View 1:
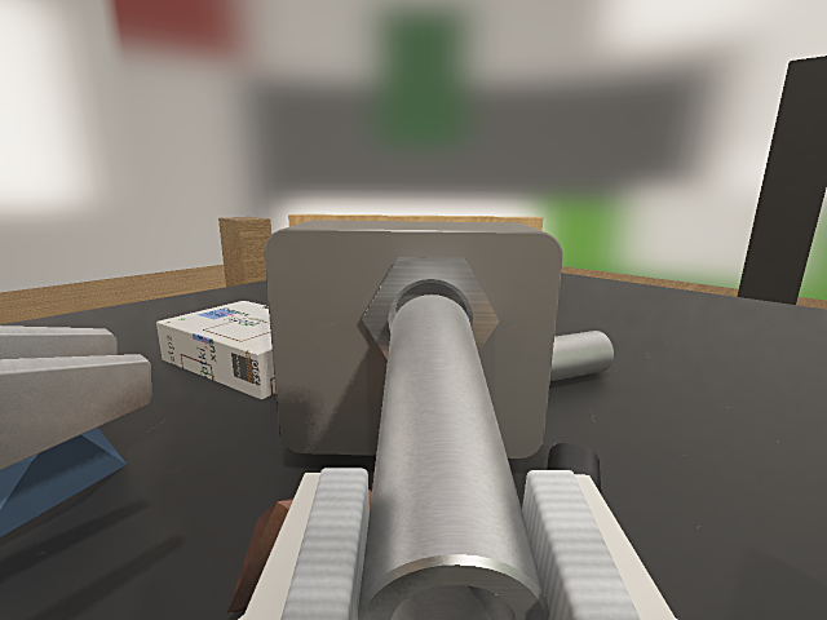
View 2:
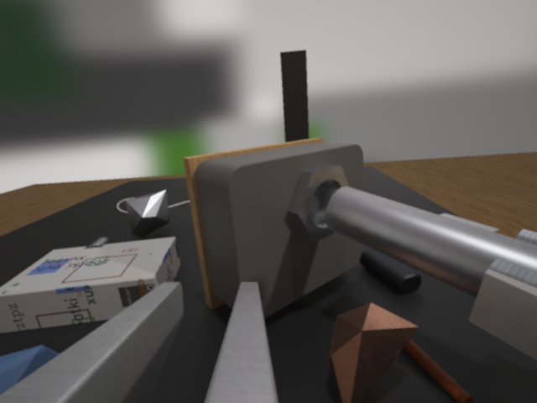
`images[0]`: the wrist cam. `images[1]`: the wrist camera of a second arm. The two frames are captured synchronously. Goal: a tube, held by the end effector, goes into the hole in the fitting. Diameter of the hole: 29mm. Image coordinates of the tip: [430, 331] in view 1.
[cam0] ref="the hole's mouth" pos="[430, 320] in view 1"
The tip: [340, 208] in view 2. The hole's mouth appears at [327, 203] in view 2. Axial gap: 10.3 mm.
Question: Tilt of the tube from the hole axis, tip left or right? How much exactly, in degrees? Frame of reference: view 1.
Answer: Left, 1°
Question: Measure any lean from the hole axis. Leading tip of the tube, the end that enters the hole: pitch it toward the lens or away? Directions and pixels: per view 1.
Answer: Away
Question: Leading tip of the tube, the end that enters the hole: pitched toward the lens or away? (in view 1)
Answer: Toward the lens
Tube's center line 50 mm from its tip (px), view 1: [437, 416]
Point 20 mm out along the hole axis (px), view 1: [431, 337]
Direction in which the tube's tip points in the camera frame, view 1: [0.00, -0.39, 0.92]
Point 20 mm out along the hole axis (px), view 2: [353, 210]
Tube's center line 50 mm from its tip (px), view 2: [422, 240]
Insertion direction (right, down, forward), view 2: [-0.60, -0.19, 0.78]
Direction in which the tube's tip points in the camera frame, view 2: [-0.62, -0.30, 0.72]
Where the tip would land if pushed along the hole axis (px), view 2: [327, 205]
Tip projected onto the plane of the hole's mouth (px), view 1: [430, 323]
